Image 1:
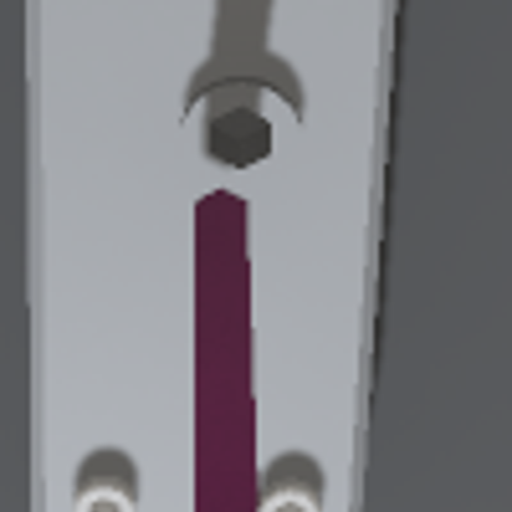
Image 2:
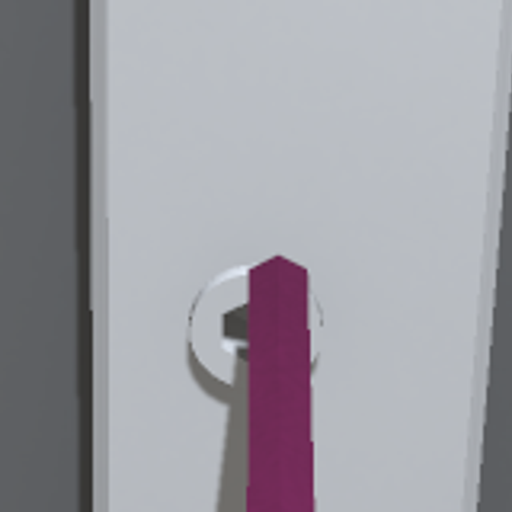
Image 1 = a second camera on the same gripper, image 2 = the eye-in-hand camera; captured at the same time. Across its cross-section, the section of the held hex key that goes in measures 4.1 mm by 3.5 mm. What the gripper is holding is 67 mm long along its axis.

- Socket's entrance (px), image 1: (241, 138)
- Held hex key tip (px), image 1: (221, 212)
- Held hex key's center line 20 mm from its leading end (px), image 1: (224, 355)
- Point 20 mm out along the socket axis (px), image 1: (245, 273)
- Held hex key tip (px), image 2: (278, 282)
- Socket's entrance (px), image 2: (255, 332)
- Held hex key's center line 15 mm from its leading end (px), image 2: (279, 414)
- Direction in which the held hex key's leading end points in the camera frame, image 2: [0.00, -0.59, 0.81]
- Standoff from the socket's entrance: 2.1 mm
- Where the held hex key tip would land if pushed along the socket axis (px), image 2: (277, 265)
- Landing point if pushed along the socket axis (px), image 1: (221, 199)
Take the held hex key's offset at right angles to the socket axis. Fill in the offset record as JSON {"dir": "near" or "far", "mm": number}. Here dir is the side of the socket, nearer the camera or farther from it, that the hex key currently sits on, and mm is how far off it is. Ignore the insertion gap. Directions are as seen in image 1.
{"dir": "far", "mm": 4.5}
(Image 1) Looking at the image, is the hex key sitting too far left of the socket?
Yes
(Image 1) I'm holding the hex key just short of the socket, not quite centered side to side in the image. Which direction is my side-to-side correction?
Rightward.
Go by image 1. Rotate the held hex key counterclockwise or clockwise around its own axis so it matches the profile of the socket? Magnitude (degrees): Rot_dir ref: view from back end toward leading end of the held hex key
2 deg clockwise
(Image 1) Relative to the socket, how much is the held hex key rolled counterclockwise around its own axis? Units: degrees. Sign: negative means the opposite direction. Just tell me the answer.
+2
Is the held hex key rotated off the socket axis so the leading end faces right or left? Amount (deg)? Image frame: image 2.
0 deg
